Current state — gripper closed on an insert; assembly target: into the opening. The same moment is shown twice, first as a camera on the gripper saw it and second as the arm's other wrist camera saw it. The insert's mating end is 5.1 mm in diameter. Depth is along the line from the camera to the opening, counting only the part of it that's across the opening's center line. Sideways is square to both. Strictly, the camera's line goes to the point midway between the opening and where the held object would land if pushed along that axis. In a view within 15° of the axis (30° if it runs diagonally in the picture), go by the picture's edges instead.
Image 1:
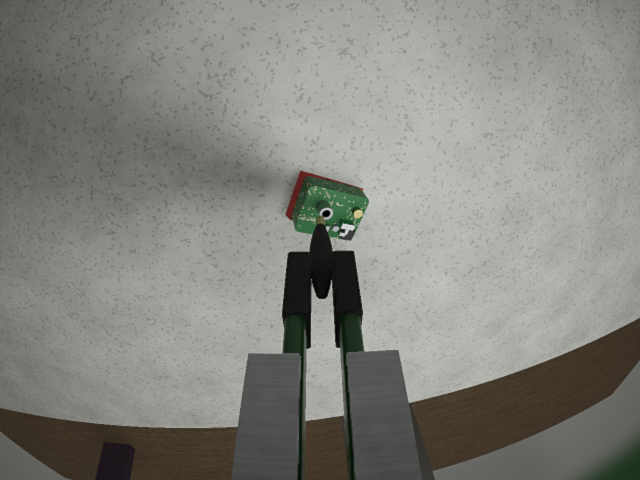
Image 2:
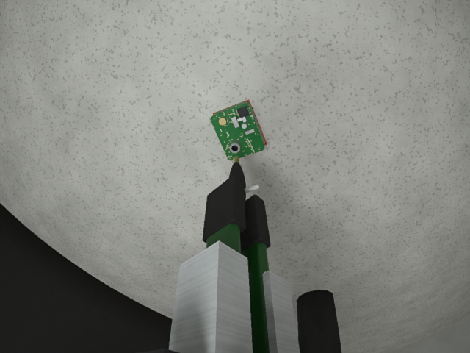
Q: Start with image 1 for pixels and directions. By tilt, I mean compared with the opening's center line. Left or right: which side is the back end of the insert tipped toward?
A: Left

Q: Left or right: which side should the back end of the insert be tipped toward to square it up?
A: Right

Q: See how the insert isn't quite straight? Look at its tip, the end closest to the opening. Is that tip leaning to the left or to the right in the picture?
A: Right

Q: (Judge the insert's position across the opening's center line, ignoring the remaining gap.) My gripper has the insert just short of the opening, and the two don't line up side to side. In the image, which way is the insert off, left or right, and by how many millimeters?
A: Left, 4.9 mm

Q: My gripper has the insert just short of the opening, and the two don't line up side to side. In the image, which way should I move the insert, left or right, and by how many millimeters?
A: Right, 4.9 mm

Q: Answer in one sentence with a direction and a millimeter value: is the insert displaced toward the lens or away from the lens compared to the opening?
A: It is displaced 4.2 mm toward the lens.

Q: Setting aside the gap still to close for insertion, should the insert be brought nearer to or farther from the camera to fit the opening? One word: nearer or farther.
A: farther
